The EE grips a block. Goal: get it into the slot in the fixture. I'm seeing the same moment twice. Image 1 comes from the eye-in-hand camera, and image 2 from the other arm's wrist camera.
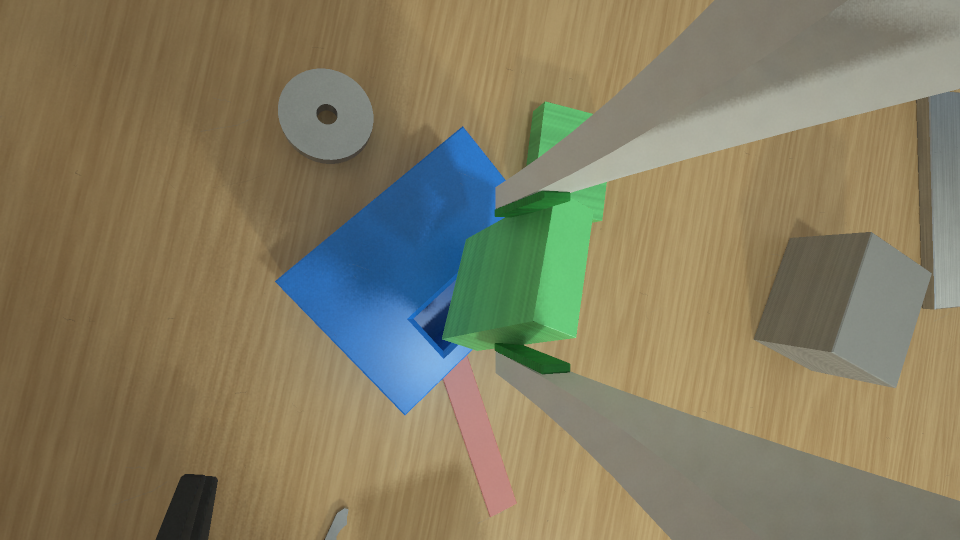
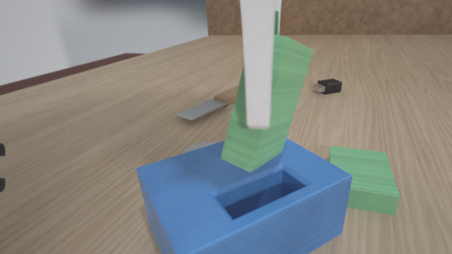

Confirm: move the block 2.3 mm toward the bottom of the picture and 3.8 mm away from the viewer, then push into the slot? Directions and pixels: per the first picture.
No. Tilt the block's rear end 14 deg toward the bottom of the picture and 12 deg toward the viewer, pivoting on its leading end. Roll it 29 deg clockwise, as seen from its rear end. Then make that move, and slide it straight in.
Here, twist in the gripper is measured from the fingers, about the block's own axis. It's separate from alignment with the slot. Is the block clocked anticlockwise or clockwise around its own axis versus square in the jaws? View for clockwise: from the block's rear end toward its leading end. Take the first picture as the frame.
clockwise
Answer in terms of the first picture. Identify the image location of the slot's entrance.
[467, 299]
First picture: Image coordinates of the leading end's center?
[471, 293]
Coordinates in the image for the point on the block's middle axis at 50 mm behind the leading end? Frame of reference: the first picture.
[561, 262]
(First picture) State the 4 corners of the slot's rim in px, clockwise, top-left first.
[414, 319], [491, 248], [518, 280], [444, 351]
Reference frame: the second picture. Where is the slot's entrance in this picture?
[261, 188]
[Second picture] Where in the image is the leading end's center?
[254, 155]
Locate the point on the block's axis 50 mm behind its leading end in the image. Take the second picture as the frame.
[285, 45]
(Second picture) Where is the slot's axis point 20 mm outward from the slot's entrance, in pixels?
[261, 152]
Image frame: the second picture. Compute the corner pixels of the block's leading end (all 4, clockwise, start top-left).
[220, 158], [257, 142], [282, 152], [250, 172]
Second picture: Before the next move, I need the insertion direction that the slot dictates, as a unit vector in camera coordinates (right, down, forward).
[0.05, 0.90, 0.43]
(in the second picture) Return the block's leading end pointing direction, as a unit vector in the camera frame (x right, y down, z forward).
[-0.23, 0.93, 0.27]
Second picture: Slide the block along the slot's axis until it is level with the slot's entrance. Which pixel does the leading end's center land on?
[254, 183]
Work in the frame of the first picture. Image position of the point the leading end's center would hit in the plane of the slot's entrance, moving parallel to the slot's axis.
[459, 292]
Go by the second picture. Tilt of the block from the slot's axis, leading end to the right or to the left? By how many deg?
left, 15 deg
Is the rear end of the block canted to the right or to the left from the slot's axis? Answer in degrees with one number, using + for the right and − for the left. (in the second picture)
15
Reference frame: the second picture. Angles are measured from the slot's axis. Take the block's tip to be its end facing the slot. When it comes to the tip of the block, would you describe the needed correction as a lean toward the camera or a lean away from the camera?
Away
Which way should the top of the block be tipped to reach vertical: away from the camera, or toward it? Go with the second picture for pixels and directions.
toward
